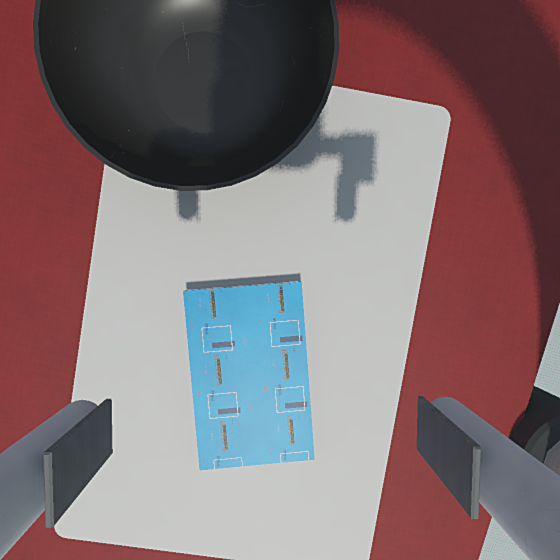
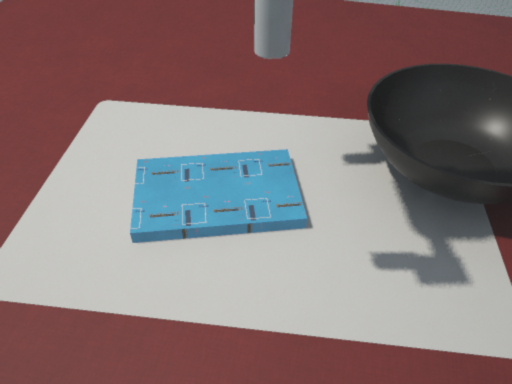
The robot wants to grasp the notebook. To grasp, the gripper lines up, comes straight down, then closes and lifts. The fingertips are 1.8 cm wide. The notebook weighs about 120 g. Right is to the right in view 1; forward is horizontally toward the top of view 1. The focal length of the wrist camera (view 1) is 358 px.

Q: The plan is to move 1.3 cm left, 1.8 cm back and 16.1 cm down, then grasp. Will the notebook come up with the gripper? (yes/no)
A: yes
